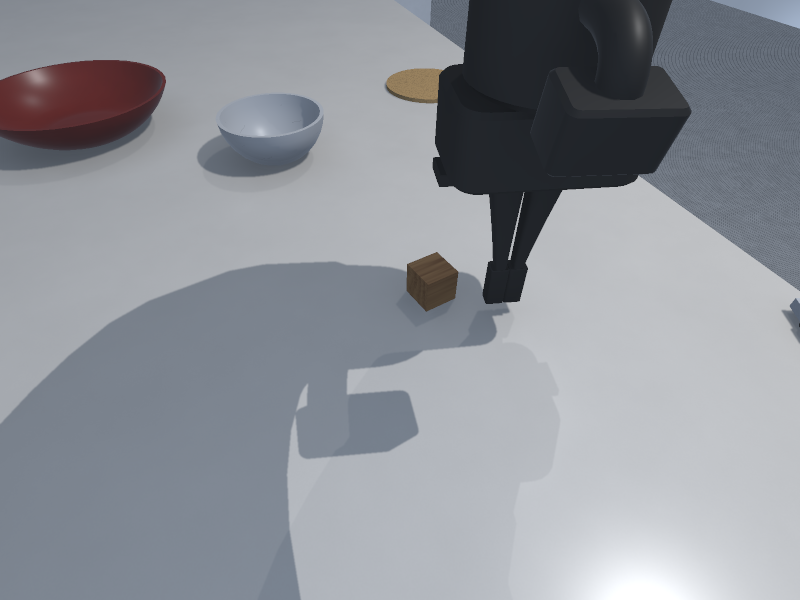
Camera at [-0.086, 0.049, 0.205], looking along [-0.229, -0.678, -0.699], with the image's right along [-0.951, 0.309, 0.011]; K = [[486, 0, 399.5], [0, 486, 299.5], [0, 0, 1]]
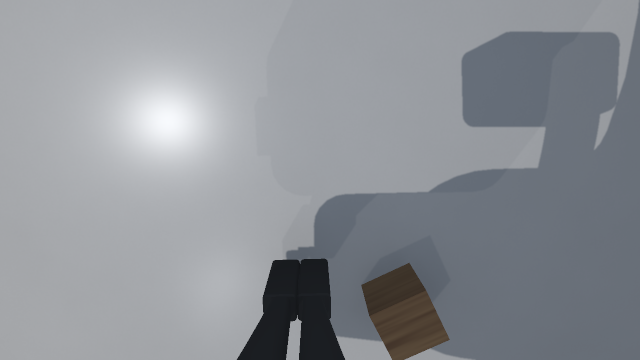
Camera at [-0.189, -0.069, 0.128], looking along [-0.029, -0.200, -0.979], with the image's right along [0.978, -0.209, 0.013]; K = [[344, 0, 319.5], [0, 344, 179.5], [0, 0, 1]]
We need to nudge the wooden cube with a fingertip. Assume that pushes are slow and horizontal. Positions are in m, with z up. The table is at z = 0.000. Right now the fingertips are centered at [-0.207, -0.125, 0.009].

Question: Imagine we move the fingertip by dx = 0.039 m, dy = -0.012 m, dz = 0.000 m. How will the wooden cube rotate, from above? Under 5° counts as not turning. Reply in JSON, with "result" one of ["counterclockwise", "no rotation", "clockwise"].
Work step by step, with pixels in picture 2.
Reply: The push goes from [300, 270] to [408, 278].
In picture 2, it goes mostly right.
The center of mass is at [402, 310].
The push's line passes above the center of mass.
Pushing right, above the center of mass, turns it clockwise.
Answer: {"result": "clockwise"}

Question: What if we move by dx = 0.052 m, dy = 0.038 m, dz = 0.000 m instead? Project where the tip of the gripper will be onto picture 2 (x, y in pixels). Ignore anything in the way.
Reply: [422, 140]

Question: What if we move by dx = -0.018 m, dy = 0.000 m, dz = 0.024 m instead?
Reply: [238, 318]

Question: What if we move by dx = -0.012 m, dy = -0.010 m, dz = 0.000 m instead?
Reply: [274, 300]
